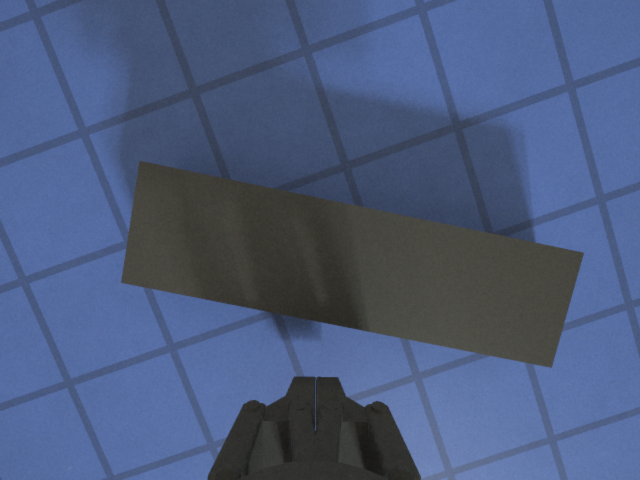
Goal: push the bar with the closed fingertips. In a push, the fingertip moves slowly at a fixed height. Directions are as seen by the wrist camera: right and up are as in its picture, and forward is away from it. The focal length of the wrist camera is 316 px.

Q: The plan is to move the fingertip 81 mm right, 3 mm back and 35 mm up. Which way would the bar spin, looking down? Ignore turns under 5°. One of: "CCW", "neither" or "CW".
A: CCW

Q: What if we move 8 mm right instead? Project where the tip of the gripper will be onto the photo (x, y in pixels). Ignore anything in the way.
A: (335, 398)

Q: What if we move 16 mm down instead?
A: (316, 440)

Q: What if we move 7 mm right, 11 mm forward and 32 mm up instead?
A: (331, 310)

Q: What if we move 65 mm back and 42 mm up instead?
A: (311, 350)
